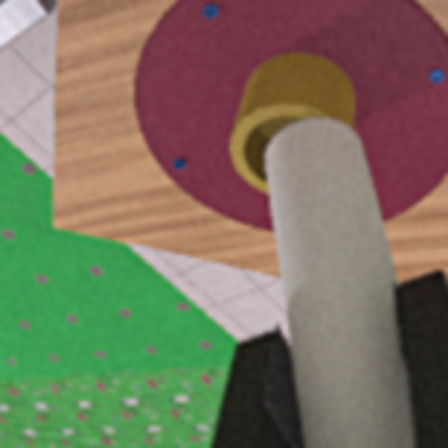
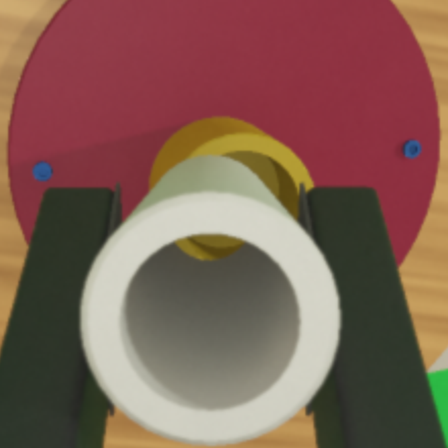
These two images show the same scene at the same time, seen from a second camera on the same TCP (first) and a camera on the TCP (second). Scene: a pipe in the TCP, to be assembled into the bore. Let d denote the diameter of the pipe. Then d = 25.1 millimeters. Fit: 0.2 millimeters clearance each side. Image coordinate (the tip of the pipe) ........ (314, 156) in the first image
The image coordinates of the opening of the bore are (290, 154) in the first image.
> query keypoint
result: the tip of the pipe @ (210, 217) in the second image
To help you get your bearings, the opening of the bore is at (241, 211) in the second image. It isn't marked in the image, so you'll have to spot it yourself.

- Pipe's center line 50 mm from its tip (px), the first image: (345, 314)
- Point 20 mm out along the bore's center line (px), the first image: (281, 205)
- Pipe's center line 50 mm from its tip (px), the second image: (210, 249)
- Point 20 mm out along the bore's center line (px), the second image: (263, 234)
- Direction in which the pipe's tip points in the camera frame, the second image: [0.01, -0.15, 0.99]
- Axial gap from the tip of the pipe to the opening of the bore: 4.0 mm
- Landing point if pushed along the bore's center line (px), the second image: (206, 212)
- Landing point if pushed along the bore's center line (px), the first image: (315, 146)
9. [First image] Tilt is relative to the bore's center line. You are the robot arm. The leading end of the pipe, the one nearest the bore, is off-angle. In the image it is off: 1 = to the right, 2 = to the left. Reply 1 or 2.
2
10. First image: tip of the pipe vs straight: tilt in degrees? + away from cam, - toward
-2°
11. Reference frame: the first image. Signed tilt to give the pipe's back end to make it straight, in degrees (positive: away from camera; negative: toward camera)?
-2°
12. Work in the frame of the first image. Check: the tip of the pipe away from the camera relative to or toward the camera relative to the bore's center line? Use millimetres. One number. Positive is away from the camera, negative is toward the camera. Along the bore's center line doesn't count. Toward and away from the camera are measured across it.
-3.8
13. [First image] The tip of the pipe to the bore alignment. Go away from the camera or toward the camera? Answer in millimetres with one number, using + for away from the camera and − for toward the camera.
+3.8
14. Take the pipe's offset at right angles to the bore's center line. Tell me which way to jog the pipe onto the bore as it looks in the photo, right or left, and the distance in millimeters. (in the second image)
Right, 7.3 millimeters
